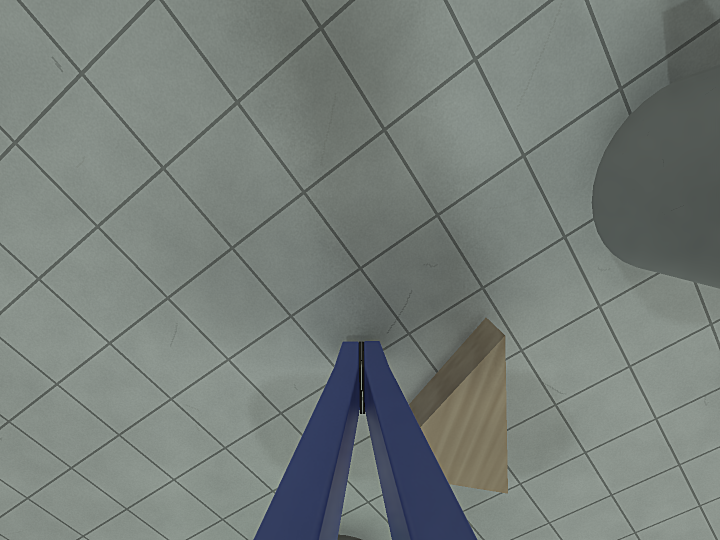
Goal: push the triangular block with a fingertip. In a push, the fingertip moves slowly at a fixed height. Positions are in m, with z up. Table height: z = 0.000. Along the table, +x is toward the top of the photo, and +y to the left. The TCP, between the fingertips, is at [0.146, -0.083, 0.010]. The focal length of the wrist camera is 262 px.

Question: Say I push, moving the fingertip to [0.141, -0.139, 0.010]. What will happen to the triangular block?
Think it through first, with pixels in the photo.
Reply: The push goes from [361, 362] to [491, 371].
In the photo, it goes mostly right.
The center of mass is at [455, 424].
The push's line passes above the center of mass.
Pushing right, above the center of mass, turns it clockwise.
Answer: It slides, and turns clockwise by about 35° (seen from above).

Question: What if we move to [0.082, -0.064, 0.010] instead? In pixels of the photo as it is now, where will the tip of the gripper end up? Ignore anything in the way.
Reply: [322, 476]

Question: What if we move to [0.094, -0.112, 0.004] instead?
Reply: [419, 446]

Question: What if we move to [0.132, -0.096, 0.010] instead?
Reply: [389, 389]

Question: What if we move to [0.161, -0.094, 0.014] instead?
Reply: [389, 334]
